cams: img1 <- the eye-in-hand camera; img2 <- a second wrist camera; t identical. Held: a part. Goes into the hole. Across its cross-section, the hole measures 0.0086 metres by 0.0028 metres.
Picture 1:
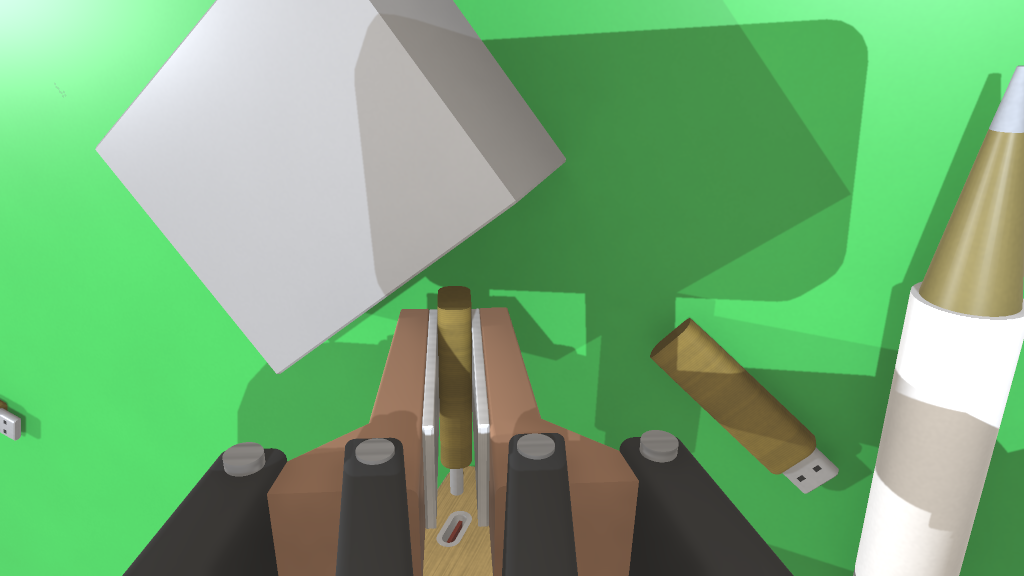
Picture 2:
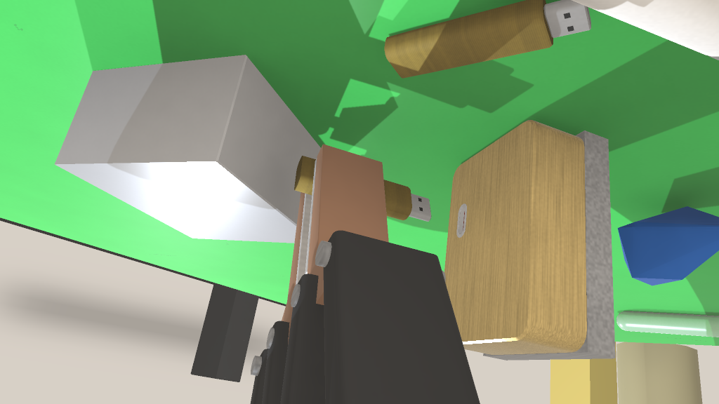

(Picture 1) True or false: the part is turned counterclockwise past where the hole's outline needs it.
True
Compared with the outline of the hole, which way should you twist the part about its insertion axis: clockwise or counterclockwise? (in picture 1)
Twist it clockwise.
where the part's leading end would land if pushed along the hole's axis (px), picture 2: [463, 220]
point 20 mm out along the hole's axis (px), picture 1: [453, 445]
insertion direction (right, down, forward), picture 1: [-0.02, 0.92, 0.39]
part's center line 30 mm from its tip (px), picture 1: [454, 346]
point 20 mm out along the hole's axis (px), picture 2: [401, 203]
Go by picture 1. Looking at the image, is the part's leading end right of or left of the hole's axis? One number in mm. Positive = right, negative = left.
1
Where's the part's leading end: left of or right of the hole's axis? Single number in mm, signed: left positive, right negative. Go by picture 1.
-1
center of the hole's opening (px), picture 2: [461, 220]
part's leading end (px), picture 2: [428, 210]
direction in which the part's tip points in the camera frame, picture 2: [0.92, 0.26, 0.28]
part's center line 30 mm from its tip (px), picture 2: [331, 182]
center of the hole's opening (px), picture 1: [454, 528]
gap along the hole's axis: 12 mm
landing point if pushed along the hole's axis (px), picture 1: [457, 529]
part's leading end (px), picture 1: [456, 482]
